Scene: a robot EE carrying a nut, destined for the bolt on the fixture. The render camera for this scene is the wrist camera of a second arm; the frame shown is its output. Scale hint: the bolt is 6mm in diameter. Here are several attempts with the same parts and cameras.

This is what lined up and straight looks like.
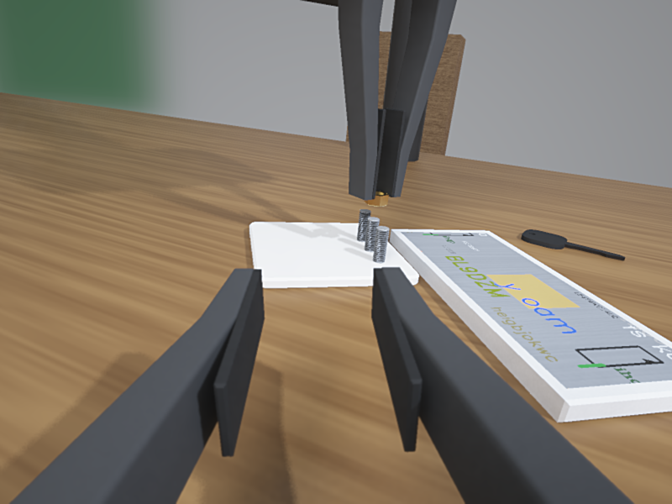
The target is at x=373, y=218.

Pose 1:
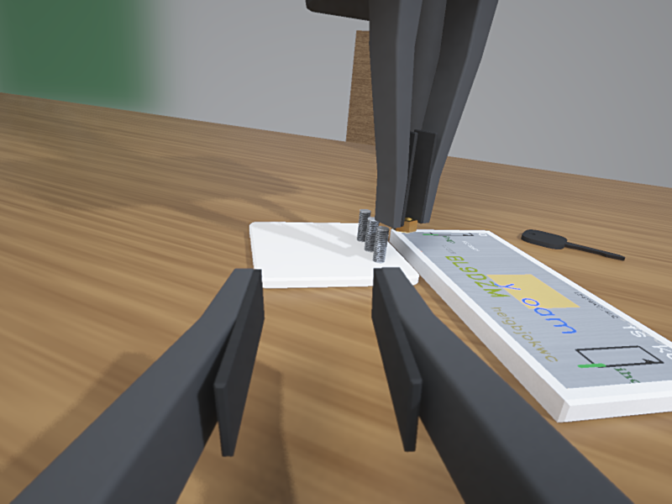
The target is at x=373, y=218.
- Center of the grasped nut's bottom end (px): x=403, y=230
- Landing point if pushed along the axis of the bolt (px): x=403, y=231

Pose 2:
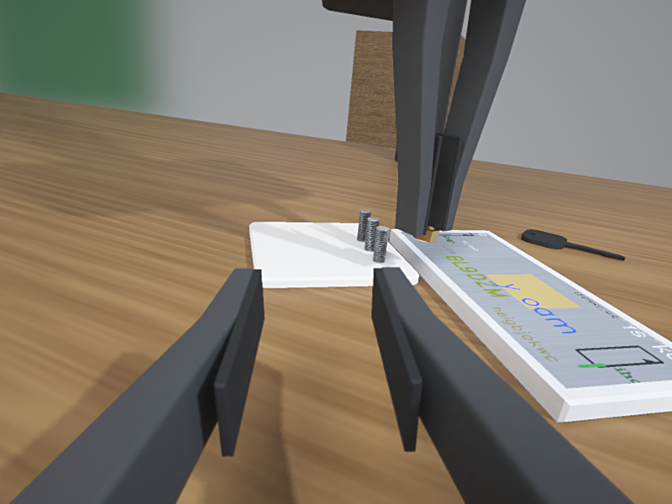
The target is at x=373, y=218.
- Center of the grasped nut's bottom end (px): x=423, y=238
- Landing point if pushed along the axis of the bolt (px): x=423, y=240

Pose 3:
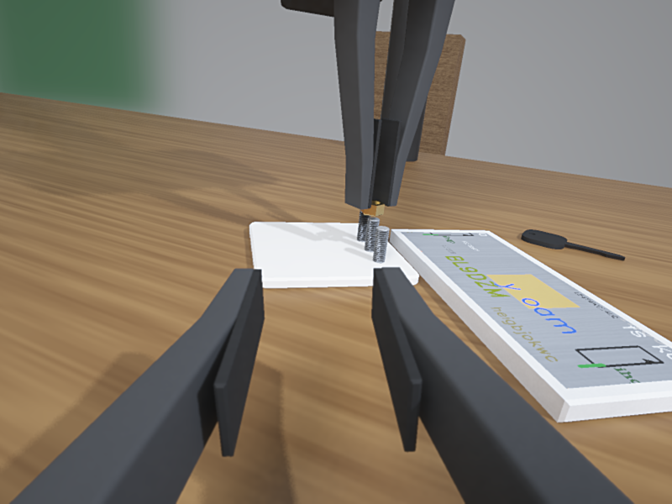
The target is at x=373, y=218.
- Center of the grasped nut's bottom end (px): x=371, y=212
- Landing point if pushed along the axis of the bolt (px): x=371, y=219

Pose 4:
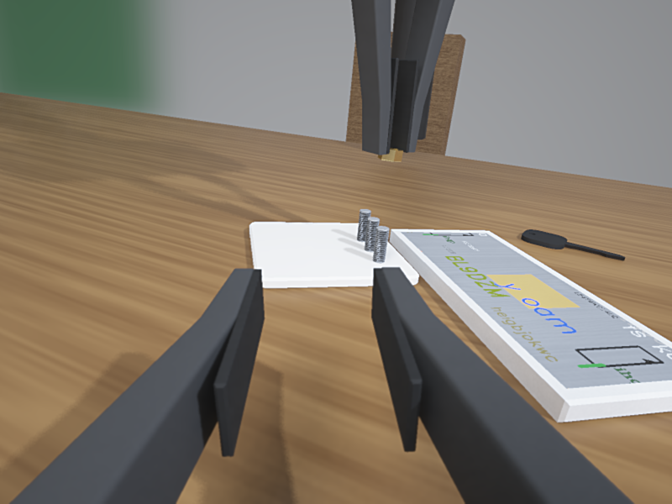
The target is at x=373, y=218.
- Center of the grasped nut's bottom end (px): x=389, y=160
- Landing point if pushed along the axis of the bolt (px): x=381, y=217

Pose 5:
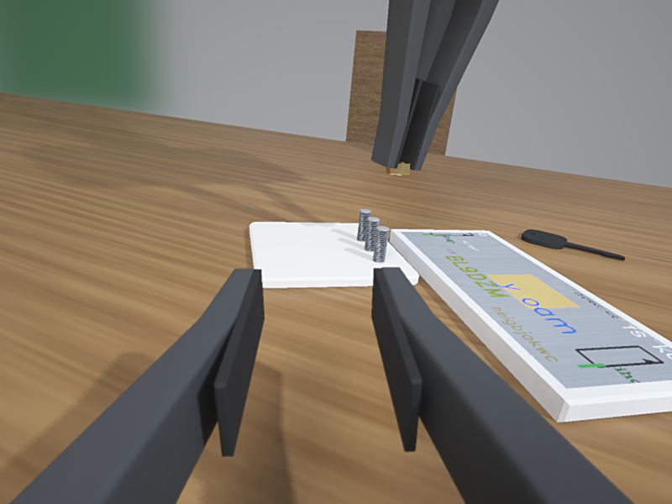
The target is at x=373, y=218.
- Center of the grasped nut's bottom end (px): x=397, y=173
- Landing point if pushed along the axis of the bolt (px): x=391, y=216

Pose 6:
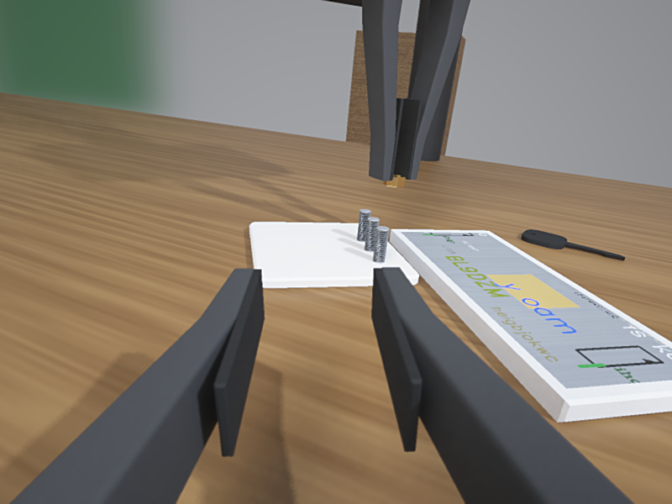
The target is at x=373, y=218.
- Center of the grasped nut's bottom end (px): x=393, y=185
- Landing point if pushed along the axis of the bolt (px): x=390, y=208

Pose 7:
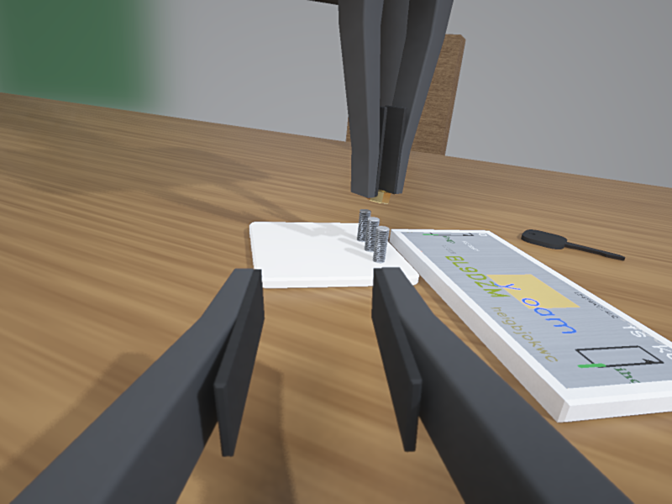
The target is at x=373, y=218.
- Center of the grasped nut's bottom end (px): x=377, y=201
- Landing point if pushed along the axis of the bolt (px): x=374, y=218
